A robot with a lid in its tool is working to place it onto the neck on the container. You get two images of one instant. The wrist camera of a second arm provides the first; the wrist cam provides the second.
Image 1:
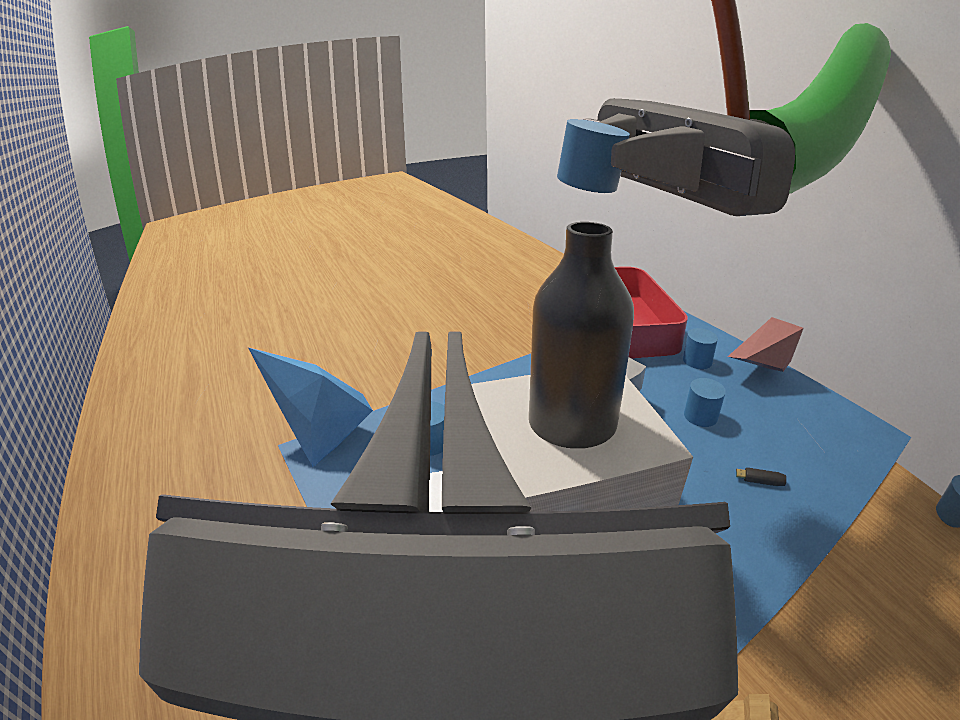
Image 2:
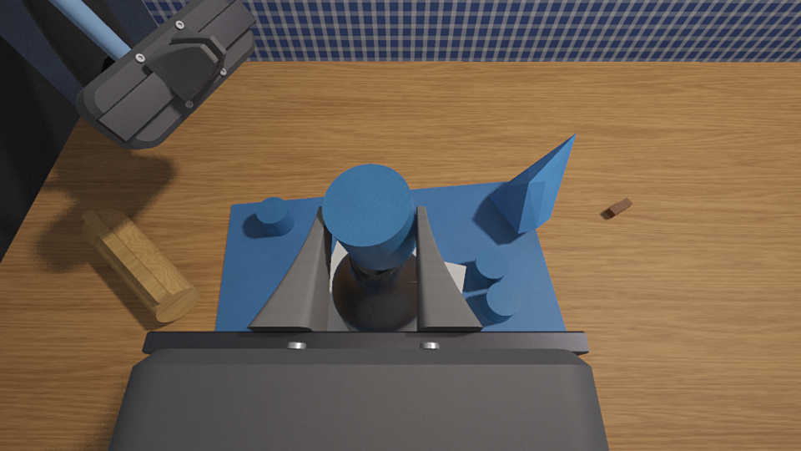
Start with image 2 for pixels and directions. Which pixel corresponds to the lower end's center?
[381, 234]
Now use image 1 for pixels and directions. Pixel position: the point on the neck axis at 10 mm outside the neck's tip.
[590, 208]
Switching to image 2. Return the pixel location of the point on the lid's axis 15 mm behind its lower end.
[374, 219]
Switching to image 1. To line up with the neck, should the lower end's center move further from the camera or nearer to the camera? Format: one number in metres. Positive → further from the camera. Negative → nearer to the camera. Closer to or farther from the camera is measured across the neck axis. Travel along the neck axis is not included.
-0.003
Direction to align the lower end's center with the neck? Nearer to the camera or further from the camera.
nearer
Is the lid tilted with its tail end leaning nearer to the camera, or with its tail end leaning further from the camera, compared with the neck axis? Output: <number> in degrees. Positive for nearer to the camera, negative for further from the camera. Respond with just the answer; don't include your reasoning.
3
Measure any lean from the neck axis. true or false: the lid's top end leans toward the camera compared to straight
true
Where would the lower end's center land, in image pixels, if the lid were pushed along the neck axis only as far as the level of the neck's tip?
[584, 225]
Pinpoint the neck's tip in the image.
[589, 228]
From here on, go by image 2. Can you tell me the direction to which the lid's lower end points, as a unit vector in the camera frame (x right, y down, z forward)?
[0.13, 0.38, 0.92]
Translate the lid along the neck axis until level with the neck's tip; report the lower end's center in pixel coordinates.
[383, 255]
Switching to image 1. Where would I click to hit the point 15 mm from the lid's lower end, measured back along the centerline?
[593, 153]
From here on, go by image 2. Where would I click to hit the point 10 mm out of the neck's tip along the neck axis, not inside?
[373, 246]
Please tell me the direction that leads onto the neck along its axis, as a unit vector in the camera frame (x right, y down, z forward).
[0.00, 0.46, 0.89]
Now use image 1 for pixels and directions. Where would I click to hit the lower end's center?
[587, 182]
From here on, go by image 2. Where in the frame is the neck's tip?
[374, 255]
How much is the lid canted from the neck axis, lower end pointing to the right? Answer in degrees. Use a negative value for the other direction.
8
